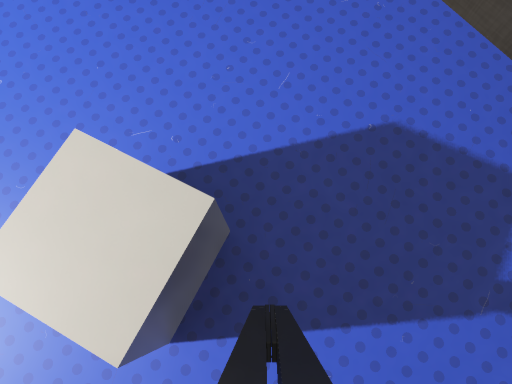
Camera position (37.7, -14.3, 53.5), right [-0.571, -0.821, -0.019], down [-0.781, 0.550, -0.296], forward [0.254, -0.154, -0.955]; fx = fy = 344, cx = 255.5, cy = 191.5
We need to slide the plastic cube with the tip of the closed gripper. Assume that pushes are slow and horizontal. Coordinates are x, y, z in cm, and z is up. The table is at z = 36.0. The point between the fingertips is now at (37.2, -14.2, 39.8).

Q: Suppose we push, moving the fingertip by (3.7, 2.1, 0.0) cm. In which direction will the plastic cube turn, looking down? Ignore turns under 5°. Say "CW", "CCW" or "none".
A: none

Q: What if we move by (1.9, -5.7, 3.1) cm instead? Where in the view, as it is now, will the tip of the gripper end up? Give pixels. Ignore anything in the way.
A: (376, 161)

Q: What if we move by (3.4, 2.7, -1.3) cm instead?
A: (170, 280)

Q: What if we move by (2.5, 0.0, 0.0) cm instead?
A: (233, 258)

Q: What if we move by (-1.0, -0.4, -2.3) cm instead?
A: (288, 325)

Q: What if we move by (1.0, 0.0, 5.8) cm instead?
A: (247, 282)
